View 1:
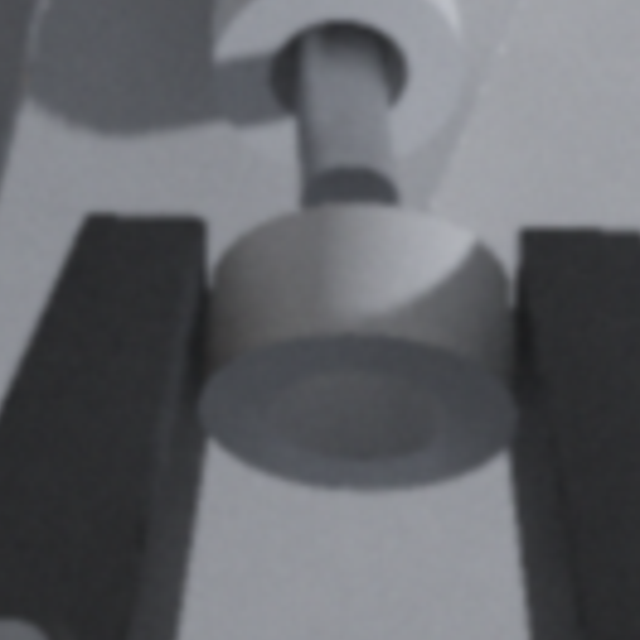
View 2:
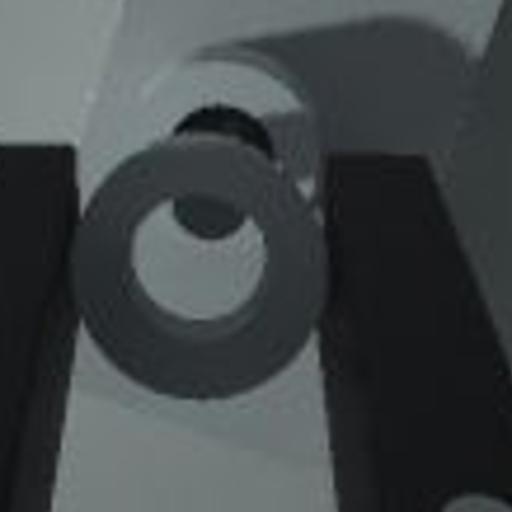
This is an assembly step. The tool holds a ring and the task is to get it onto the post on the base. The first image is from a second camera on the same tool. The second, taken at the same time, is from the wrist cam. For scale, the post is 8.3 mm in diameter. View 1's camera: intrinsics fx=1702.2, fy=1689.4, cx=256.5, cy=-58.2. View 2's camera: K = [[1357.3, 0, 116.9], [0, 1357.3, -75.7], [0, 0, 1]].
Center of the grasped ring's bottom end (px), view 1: (360, 289)
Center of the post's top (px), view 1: (349, 203)
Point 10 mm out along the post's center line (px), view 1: (356, 290)
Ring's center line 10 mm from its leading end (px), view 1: (357, 407)
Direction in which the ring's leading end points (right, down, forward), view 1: [0.06, -0.71, 0.70]
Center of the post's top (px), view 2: (209, 202)
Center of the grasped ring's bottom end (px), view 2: (198, 252)
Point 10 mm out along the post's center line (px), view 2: (202, 233)
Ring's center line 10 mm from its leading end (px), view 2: (198, 266)
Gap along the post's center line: 11.3 mm
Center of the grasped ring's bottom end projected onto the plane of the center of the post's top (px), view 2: (207, 215)
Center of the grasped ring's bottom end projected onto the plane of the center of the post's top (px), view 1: (352, 190)
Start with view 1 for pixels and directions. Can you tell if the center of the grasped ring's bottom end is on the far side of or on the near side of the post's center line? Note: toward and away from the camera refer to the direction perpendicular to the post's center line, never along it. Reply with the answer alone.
Near side
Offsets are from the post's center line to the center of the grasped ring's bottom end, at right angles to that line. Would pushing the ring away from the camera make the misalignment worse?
No
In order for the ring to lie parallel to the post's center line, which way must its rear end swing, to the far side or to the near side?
Near side
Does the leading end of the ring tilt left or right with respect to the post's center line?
Right
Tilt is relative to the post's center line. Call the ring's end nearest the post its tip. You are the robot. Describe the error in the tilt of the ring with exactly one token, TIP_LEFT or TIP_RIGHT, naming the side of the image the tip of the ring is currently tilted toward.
TIP_RIGHT
